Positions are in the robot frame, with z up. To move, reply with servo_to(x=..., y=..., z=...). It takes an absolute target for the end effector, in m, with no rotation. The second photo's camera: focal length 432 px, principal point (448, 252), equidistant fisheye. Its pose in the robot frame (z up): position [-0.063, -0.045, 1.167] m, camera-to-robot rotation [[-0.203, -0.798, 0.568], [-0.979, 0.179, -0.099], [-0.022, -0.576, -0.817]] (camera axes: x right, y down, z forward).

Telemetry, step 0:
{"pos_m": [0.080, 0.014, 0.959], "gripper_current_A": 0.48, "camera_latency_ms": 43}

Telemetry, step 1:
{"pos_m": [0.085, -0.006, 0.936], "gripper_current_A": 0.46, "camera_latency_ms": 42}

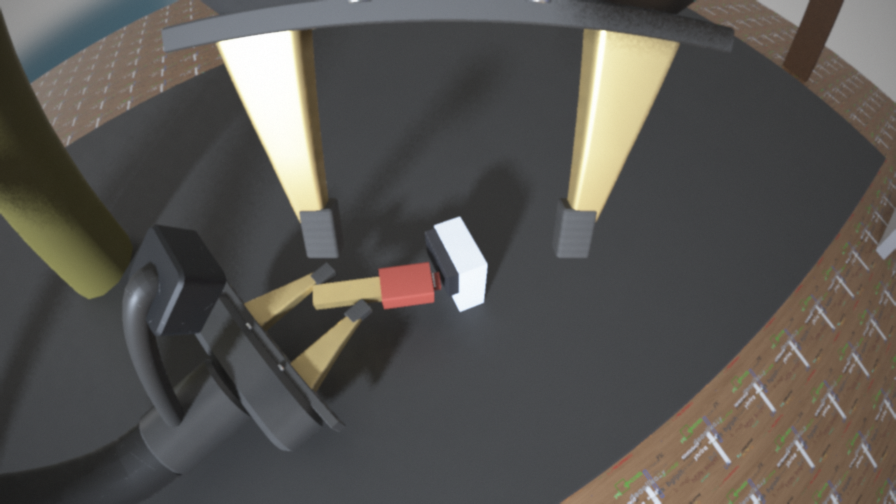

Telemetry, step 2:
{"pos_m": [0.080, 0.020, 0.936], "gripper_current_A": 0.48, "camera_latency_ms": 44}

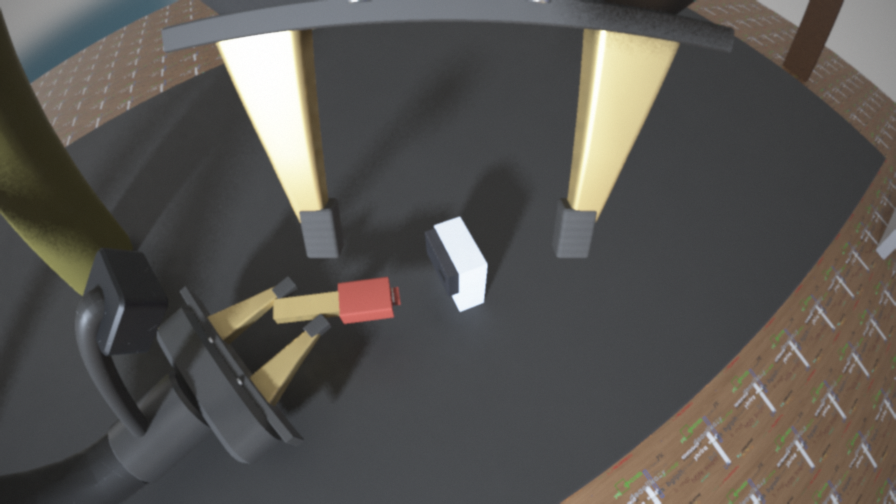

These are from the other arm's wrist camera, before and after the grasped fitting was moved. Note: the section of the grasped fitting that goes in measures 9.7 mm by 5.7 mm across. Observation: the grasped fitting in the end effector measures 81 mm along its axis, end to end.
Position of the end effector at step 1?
[0.085, -0.006, 0.936]
